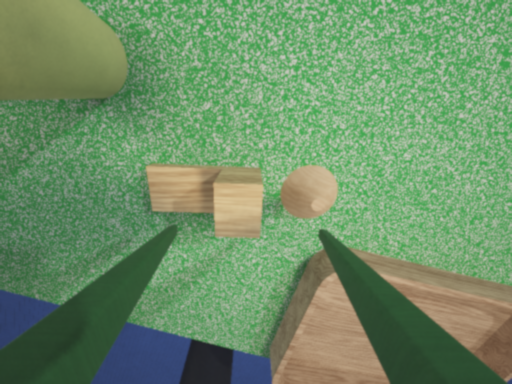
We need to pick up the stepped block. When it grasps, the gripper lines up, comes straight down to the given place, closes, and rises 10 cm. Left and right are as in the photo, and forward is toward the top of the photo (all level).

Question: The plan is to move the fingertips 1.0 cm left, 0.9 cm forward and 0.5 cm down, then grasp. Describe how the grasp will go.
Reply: The fingers miss it, and close on air.

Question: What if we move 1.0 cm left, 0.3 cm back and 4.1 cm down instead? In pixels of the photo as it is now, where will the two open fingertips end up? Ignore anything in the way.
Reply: [182, 207] and [292, 211]

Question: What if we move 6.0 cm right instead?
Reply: [263, 228] and [401, 231]

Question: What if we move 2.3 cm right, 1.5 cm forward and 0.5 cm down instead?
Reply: [210, 205] and [350, 209]

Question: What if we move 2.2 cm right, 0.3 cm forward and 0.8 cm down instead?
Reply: [211, 219] and [345, 222]

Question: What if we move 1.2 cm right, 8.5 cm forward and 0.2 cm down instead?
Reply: [178, 94] and [353, 102]

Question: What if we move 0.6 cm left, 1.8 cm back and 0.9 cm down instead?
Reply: [176, 243] and [304, 246]

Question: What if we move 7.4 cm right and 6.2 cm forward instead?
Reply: [289, 136] and [451, 142]

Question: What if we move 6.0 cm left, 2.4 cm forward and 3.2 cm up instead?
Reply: [25, 220] and [225, 225]
